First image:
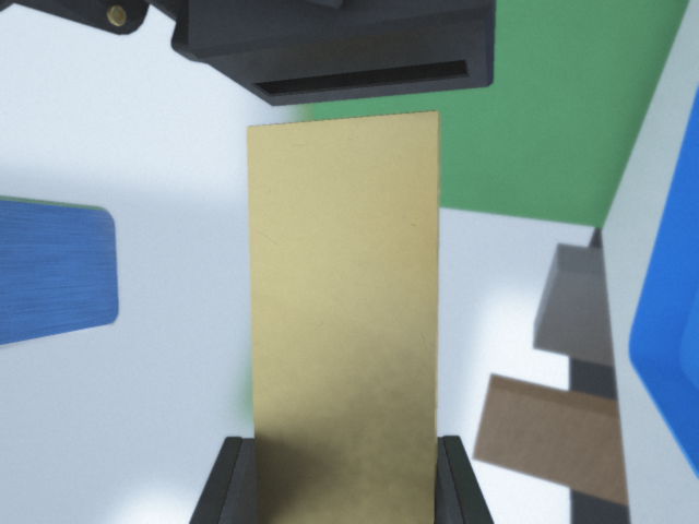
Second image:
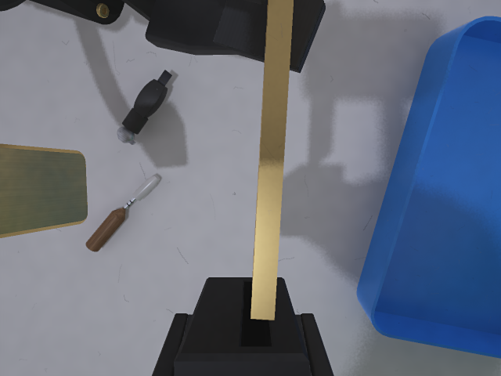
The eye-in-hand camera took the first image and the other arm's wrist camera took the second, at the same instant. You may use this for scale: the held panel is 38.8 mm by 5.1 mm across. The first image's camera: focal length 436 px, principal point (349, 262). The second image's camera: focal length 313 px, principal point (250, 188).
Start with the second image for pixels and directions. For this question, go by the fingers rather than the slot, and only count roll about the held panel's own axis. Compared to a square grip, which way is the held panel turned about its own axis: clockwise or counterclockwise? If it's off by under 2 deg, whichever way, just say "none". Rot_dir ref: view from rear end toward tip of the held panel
counterclockwise
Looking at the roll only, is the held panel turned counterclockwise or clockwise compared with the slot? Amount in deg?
1 deg clockwise
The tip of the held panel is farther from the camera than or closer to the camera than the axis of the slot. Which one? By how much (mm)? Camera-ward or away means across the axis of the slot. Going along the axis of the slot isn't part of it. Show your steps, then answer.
The second image: tip at (261, 287), slot at (255, 305)
The first image: tip at (339, 121), slot at (356, 80)
Let g be the gap along the axis, d the offset away from the second image's camera, and s the offset to the right in the second image
s ≈ 1.7 mm
In the second image it looks 4.8 mm out along the axis: 0.91 g + 0.41 d = 4.8
In the first image it looks -3.1 mm across the axis (right is positive): 0.96 d + 0.29 s = -3.1
Solving: g = 7.0 mm, d = -3.7 mm
=> 3.7 mm closer
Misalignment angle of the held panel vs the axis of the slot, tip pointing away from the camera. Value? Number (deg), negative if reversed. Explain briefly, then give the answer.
If it were straight, the held panel would be seen about 69° from end-on
It's seen about 70° from end-on
Its rear end leans 70 - 69 = 1° farther from the camera, so its tip points closer to the camera
=> -1
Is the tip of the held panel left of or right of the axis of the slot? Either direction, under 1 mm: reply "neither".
right
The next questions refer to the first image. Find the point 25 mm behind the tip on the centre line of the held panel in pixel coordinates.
(340, 247)
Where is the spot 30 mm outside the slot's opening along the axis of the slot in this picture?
(352, 237)
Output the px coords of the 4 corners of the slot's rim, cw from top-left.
(252, 84), (465, 60), (467, 76), (270, 96)
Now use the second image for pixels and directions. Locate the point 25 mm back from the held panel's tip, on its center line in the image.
(266, 196)
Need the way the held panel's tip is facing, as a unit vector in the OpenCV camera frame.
[-0.05, 1.00, 0.05]
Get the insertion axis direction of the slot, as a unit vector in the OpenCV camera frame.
[0.00, 1.00, 0.06]
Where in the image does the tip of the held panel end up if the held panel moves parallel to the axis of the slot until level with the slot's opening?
(261, 311)
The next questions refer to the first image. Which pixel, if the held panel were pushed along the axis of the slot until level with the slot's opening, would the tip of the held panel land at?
(340, 85)
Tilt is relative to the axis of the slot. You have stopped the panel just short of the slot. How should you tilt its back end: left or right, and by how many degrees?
Left, 2°
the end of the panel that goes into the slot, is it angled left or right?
left
